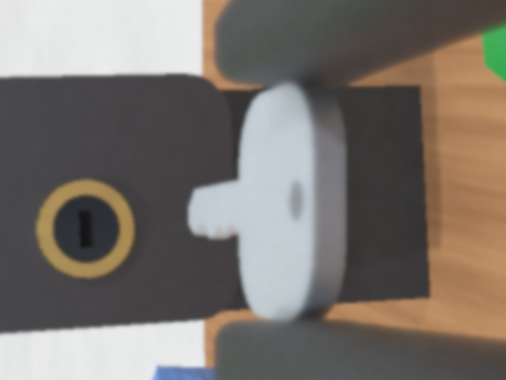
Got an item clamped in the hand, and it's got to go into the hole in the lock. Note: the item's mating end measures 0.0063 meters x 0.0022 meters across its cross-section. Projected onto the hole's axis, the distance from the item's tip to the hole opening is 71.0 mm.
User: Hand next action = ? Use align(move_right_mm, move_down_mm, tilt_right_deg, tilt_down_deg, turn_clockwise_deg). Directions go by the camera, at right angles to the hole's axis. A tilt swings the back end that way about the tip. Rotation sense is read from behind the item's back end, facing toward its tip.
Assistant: align(0.0, 0.0, 1, 0, -3)
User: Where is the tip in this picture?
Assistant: (197,216)
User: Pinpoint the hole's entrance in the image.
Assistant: (86,228)
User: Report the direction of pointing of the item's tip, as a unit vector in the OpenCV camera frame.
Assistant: [-0.24, 0.00, 0.97]
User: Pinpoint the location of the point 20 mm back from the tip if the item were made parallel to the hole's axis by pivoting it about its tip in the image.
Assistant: (246,210)
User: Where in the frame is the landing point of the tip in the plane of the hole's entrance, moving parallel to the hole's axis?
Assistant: (86,229)
